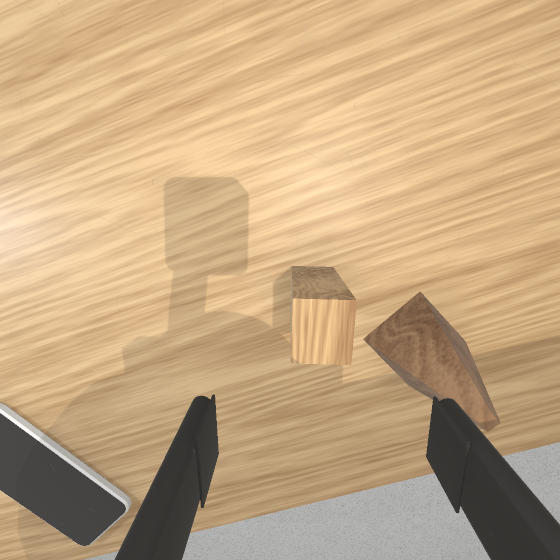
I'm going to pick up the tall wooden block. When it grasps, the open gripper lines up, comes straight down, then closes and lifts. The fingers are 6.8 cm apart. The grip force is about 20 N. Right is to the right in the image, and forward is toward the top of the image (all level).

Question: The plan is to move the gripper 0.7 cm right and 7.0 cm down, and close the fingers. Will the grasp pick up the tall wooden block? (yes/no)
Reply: yes

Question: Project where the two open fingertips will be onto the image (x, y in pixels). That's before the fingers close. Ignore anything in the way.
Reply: (259, 335) and (385, 335)

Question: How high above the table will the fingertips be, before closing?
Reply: 8.3 cm

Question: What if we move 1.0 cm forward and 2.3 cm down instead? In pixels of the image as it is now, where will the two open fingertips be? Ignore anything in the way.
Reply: (229, 361) and (406, 362)

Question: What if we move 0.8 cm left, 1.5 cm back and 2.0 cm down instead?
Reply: (211, 422) and (382, 424)

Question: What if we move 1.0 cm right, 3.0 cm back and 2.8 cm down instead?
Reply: (256, 440) and (416, 442)

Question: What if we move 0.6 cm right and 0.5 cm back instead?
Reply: (236, 439) and (446, 442)
